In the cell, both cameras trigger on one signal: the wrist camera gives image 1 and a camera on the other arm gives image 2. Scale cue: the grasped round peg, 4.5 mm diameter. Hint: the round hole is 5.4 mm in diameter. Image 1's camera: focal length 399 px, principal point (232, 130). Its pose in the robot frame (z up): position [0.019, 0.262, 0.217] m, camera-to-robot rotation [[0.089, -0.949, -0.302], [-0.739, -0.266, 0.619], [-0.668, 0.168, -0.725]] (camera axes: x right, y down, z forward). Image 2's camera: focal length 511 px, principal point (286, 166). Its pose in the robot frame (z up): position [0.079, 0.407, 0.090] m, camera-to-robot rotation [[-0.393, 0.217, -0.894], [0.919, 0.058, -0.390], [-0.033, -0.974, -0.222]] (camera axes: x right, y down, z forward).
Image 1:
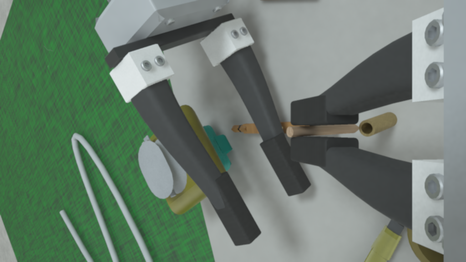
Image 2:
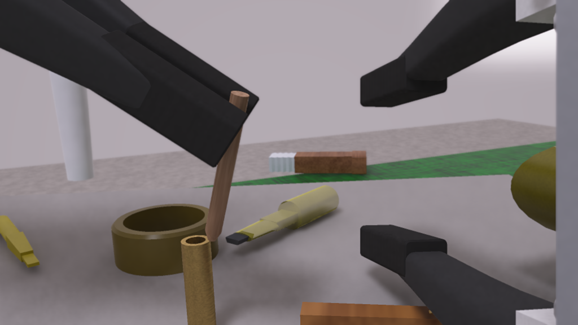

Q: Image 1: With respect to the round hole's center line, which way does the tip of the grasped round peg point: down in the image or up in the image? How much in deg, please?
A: down, 12 degrees

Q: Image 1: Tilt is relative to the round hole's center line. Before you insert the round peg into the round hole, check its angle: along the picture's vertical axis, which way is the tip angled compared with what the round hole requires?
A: Down

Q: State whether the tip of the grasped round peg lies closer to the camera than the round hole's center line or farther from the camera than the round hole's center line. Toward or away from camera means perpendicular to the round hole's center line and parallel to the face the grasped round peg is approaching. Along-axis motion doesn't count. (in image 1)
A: farther

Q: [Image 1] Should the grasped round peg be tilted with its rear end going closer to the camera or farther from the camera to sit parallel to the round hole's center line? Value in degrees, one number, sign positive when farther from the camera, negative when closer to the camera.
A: -13

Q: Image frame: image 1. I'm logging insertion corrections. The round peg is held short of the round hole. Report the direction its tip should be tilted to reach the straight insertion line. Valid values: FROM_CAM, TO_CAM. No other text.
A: FROM_CAM
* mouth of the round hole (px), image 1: (366, 128)
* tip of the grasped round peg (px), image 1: (357, 128)
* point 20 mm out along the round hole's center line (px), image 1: (347, 135)
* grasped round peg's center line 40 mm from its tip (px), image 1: (291, 131)
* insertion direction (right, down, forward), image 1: [0.67, -0.17, 0.73]
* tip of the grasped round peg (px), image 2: (211, 239)
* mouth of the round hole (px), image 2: (195, 240)
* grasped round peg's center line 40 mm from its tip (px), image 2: (239, 98)
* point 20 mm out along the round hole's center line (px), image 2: (190, 168)
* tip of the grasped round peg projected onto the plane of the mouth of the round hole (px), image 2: (211, 240)
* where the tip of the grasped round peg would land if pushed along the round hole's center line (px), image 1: (357, 128)

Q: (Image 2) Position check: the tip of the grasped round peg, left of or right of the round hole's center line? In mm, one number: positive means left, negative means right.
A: -4.3

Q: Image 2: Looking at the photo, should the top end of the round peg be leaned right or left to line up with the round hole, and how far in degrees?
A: Left, 13°

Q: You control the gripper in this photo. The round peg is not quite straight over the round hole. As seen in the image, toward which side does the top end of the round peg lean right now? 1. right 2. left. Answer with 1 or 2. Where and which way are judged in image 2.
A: 1
